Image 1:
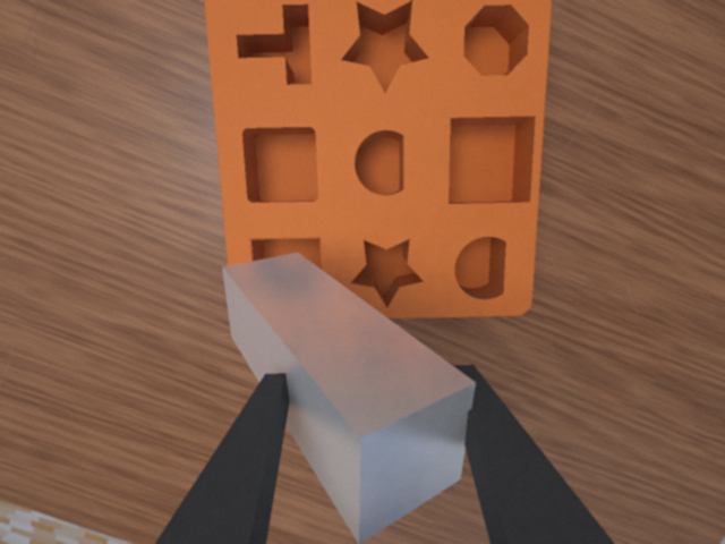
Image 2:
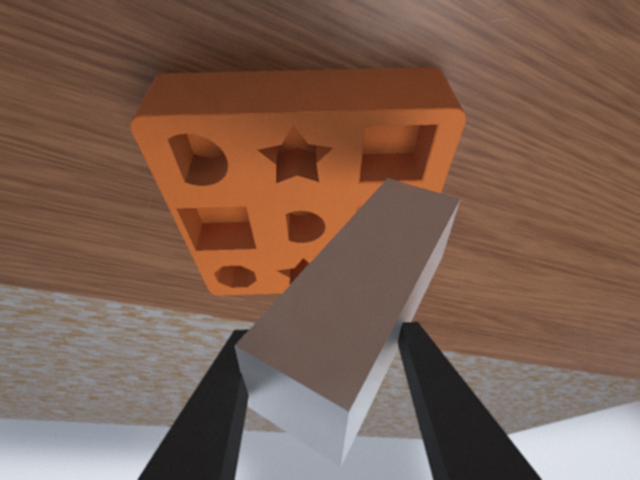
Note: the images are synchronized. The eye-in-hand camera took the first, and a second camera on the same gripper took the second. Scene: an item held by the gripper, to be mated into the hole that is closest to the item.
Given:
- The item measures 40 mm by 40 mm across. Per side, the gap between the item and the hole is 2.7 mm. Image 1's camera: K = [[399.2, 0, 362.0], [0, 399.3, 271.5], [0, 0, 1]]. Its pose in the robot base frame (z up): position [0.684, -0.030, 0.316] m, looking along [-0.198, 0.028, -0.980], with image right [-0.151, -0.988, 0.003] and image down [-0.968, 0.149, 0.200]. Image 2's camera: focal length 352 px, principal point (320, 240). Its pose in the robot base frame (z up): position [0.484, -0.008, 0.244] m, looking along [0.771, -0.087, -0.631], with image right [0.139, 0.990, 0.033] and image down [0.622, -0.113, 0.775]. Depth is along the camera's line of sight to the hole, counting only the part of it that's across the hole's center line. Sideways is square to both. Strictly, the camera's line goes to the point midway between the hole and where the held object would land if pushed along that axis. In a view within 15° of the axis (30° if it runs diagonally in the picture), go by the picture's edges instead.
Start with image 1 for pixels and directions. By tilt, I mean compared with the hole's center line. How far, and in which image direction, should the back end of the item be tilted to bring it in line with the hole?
32° to the left

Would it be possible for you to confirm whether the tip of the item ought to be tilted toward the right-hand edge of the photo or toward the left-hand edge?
It ought to be tilted toward the right-hand edge.
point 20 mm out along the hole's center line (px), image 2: (401, 175)
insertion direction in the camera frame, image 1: [0.00, -0.20, 0.98]
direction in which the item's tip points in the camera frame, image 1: [-0.54, -0.34, 0.77]
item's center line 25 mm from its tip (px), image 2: (399, 242)

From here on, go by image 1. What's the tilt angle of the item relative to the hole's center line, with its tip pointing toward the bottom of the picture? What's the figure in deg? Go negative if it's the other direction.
-10

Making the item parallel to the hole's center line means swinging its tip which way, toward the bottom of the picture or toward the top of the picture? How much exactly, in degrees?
10° down
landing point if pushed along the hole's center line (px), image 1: (285, 272)
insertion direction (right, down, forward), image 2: [-0.03, -0.77, 0.63]

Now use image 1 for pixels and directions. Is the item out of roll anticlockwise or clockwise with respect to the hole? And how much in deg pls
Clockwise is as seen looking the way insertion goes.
1° anticlockwise
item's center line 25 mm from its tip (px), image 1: (283, 314)
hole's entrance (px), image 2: (395, 156)
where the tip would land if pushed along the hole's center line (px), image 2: (398, 156)
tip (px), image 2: (415, 218)
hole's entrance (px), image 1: (287, 272)
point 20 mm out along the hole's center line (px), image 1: (281, 279)
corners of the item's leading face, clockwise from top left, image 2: (387, 178), (460, 198), (441, 257), (378, 234)

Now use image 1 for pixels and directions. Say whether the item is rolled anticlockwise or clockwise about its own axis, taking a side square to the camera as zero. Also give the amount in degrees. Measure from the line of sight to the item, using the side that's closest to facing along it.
32° clockwise
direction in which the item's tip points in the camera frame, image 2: [0.51, -0.53, 0.68]
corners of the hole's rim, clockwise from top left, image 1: (250, 239), (319, 238), (322, 304), (255, 306)
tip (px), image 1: (265, 294)

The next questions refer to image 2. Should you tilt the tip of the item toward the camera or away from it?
toward

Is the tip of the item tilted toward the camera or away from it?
away
